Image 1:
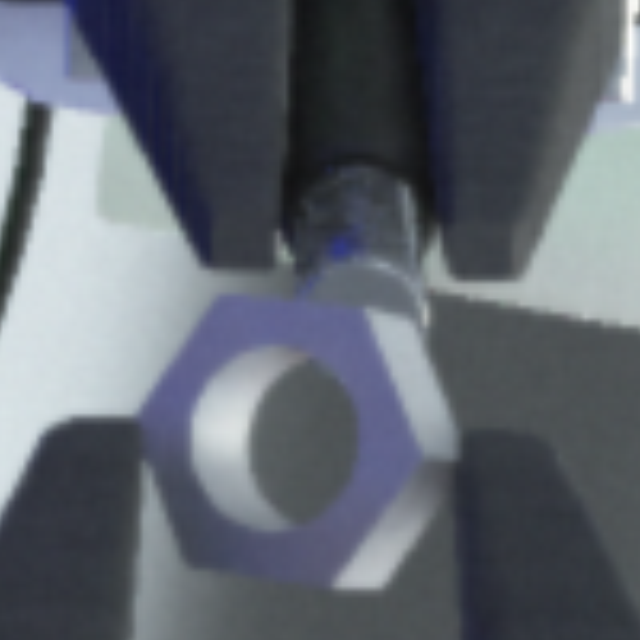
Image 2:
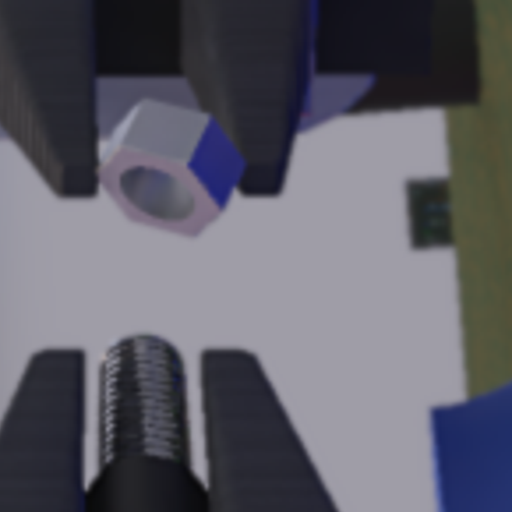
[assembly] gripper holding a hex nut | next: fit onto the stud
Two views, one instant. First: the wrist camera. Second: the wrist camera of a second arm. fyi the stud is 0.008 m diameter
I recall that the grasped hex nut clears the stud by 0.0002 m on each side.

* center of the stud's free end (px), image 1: (360, 324)
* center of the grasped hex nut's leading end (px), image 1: (327, 444)
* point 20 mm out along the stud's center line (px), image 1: (364, 465)
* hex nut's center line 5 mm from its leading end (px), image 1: (288, 439)
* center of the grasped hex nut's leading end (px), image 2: (157, 194)
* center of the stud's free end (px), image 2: (142, 367)
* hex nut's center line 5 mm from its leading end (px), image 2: (174, 158)
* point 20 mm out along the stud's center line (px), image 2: (138, 253)
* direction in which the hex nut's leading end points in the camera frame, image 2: [-0.38, 0.72, -0.58]
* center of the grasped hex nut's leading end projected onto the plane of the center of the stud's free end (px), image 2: (164, 334)
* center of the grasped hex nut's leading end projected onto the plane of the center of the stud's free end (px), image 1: (328, 263)
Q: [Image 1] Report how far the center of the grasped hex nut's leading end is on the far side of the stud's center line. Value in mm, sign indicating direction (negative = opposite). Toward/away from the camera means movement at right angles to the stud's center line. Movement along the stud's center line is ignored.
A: -3.7
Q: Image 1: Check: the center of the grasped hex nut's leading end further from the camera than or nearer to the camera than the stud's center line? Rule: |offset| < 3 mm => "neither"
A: nearer
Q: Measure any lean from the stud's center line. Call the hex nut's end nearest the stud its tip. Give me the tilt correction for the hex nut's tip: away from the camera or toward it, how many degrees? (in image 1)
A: Toward the camera, 26°
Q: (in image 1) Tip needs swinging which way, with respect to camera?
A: Toward the camera.
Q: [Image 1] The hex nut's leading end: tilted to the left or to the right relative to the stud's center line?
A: right
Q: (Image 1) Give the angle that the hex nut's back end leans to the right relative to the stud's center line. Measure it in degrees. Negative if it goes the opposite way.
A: -21
